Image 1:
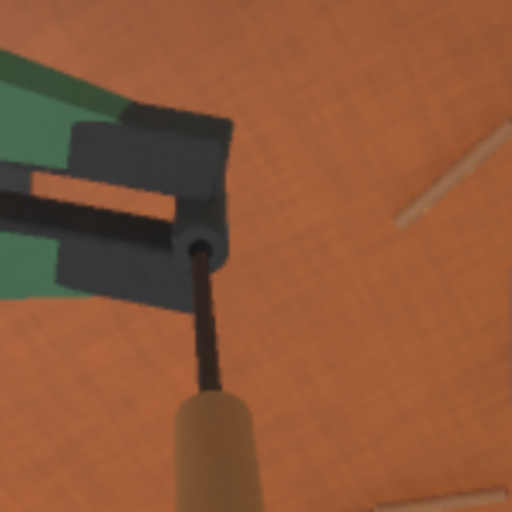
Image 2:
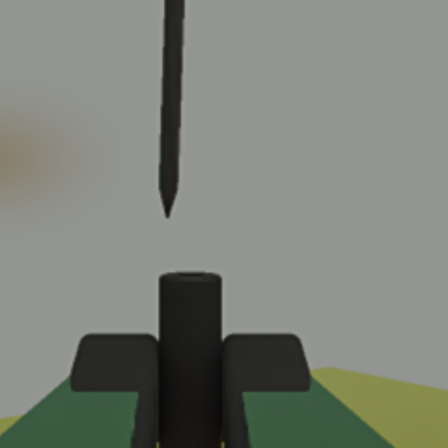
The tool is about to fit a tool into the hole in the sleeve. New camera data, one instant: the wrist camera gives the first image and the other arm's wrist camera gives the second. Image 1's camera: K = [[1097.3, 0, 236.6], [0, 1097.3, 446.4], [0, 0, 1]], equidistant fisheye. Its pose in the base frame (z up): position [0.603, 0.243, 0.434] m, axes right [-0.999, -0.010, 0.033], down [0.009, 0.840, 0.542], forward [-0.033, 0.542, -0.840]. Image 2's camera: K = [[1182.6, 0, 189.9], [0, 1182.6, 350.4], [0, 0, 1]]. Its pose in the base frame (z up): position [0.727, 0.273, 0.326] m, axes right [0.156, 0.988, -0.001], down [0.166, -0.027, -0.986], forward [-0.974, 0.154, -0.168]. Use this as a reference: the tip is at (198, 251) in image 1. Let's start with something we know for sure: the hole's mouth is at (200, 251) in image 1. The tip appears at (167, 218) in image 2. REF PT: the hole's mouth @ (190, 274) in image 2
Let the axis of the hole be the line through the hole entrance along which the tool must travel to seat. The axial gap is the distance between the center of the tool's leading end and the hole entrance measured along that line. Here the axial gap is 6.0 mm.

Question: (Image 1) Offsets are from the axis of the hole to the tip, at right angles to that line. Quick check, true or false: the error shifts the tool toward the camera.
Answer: True
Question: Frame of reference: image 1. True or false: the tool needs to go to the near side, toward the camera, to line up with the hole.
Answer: False
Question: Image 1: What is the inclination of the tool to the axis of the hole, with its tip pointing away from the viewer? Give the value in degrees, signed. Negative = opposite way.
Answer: -2
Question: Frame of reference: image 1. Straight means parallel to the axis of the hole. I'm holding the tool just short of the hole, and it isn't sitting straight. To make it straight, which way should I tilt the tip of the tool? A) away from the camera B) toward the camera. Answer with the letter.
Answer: A
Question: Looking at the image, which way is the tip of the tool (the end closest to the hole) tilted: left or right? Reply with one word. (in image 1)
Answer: left
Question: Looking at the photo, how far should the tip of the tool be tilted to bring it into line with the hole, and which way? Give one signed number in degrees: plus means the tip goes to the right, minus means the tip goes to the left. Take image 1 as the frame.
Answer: 2°
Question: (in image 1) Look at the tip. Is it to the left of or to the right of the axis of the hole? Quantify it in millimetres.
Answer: Left, 0.2 mm
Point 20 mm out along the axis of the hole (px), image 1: (199, 325)
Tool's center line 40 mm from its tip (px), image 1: (215, 458)
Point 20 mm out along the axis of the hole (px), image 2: (190, 83)
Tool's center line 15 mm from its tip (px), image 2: (172, 73)
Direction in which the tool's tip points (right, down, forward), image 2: [-0.04, 0.99, 0.13]
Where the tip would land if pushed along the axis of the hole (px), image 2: (167, 275)
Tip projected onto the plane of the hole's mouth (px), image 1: (199, 231)
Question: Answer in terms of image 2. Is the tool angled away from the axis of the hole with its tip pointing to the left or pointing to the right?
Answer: Left
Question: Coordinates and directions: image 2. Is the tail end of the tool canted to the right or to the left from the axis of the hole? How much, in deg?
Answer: Right, 2 deg
